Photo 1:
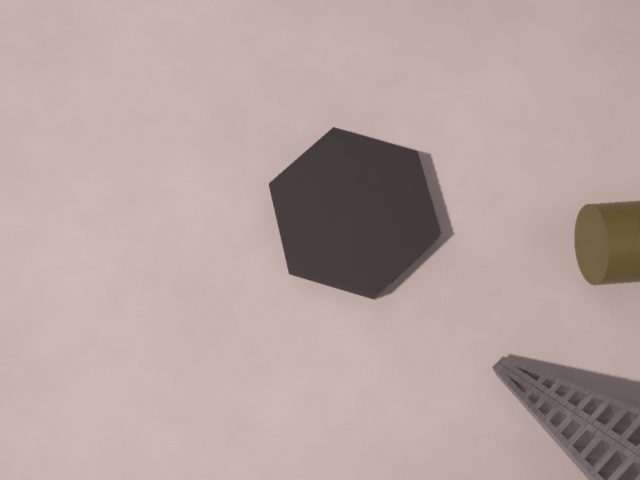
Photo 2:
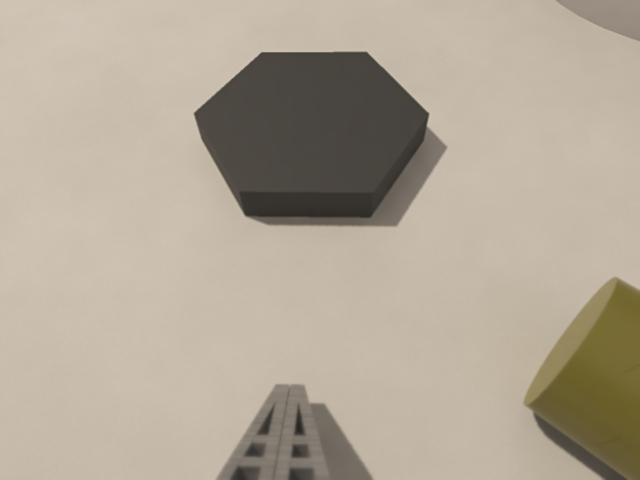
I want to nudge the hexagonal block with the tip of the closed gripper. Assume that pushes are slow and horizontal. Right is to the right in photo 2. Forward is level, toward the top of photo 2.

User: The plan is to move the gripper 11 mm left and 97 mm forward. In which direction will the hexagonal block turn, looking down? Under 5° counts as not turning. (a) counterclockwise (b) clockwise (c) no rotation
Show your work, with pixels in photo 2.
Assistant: The push goes from (290, 396) to (269, 118).
In photo 2, it goes mostly up.
The center of mass is at (311, 127).
The push's line passes left of the center of mass.
Pushing up, left of the center of mass, turns it clockwise.
Answer: b
